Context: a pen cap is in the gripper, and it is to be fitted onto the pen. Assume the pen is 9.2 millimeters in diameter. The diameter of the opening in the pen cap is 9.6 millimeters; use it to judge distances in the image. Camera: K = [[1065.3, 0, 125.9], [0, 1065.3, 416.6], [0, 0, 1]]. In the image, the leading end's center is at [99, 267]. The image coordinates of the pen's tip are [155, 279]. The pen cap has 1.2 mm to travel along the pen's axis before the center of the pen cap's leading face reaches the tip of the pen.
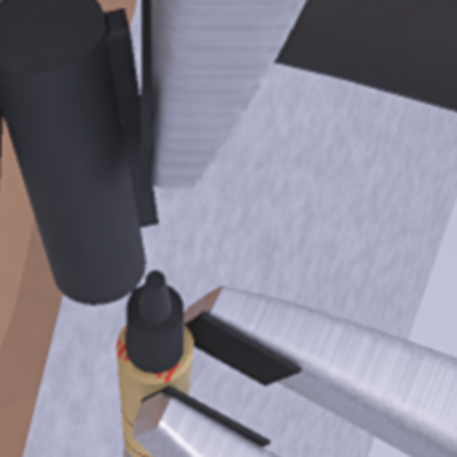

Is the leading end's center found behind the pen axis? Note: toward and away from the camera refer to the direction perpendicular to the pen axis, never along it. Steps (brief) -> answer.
Leading end at [99, 267], pen at [155, 279]
Gap along the axis ≈ 1.2 mm
Pushed straight on, it lands at [99, 271]
Its miss has a component of 10.8 px away from the viewer
Scale that way ≈ 6.8 px/mm
Offset = 10.8 / 6.8 = 1.6 mm
Final answer: yes

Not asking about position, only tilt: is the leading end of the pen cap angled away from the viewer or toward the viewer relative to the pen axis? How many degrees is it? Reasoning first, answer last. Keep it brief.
Leading end at [99, 267]
30 mm back along its center line: [60, 103]
If it were straight, that would be at [86, 139]
The difference has a component of 40.4 px away from the viewer
At about 8.05 px/mm, that's 40.4 / 8.05 = 5.0 mm
Its back end leans asin(5.0 / 30) = 10° that way, so its leading end points toward the viewer
Final answer: 10 degrees toward

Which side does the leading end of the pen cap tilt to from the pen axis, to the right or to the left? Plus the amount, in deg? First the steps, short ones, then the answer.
Leading end at [99, 267]
30 mm back along its center line: [60, 103]
If it were straight, that would be at [86, 139]
The difference has a component of 25.4 px to the left
At about 9.36 px/mm, that's 25.4 / 9.36 = 2.7 mm
Its back end leans asin(2.7 / 30) = 5° that way, so its leading end points to the right
Final answer: 5 degrees right
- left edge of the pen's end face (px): [145, 279]
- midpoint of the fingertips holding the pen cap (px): [71, 140]
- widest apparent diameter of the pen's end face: 21 px
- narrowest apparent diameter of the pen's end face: 19 px
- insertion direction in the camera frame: [0.02, 0.32, 0.95]
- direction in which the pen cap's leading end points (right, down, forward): [0.12, 0.47, 0.88]
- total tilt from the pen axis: 11 degrees
